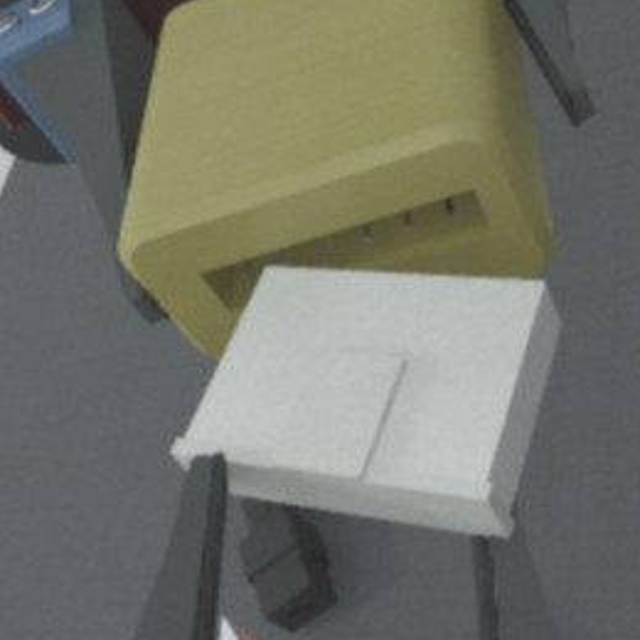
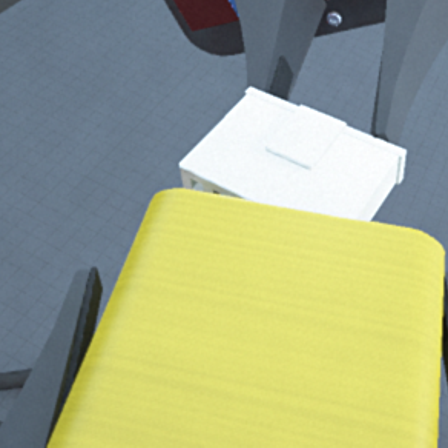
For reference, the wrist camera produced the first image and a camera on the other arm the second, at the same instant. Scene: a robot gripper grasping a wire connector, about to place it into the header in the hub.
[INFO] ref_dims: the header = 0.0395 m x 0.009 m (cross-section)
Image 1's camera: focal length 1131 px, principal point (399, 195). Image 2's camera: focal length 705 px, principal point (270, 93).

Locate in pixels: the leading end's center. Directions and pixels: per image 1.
(408, 292)

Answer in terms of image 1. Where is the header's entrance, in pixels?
(345, 254)

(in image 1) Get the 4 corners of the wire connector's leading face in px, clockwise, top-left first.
(267, 264), (545, 279), (562, 321), (292, 302)

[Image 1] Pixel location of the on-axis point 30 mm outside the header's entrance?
(343, 447)

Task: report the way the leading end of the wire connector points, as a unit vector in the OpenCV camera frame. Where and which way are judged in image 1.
[0.31, -0.75, 0.58]

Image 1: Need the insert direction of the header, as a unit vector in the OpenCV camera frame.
[-0.03, -0.70, 0.71]

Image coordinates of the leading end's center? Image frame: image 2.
(254, 215)

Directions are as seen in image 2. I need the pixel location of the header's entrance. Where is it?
(285, 248)

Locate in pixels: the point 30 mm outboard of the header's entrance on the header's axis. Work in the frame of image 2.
(311, 138)

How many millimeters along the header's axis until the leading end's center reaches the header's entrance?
7.9 mm

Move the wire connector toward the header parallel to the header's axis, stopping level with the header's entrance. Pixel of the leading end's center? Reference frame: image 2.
(245, 246)

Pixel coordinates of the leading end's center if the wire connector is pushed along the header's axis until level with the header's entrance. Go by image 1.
(406, 246)

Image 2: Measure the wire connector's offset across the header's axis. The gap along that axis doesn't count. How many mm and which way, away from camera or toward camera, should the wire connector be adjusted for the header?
3.1 mm toward the camera.

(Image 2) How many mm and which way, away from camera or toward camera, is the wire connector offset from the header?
3.1 mm away from the camera.

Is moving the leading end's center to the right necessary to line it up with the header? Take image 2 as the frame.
Yes

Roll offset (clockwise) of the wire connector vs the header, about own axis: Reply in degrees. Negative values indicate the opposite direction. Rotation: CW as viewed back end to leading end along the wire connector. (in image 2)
3

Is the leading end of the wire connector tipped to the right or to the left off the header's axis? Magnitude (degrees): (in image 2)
21 degrees left

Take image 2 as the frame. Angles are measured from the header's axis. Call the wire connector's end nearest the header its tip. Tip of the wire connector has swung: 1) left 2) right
1

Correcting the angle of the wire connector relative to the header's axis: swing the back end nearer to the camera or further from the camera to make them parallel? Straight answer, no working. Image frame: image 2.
Further

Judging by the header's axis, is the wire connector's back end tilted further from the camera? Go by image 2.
No

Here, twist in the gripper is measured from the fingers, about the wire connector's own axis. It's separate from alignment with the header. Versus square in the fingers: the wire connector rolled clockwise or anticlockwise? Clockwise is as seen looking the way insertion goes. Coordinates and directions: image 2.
Anticlockwise
